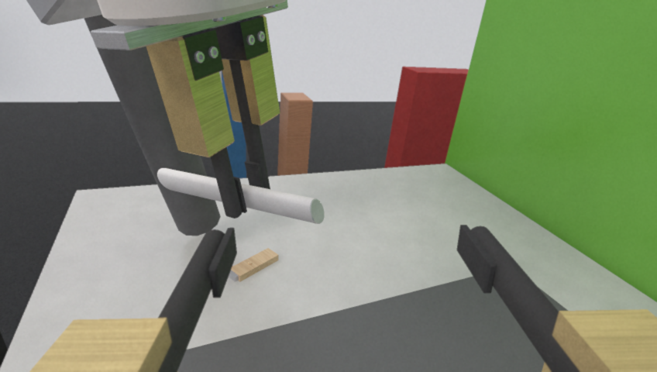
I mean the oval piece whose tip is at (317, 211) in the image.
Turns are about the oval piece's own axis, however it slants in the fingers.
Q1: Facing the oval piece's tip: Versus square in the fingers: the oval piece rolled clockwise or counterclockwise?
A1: counterclockwise

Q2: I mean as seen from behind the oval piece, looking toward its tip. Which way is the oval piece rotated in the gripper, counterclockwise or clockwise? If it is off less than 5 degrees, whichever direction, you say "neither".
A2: clockwise

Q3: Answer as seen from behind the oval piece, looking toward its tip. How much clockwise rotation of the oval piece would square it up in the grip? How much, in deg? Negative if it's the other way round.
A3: -32

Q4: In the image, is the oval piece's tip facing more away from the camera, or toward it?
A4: toward
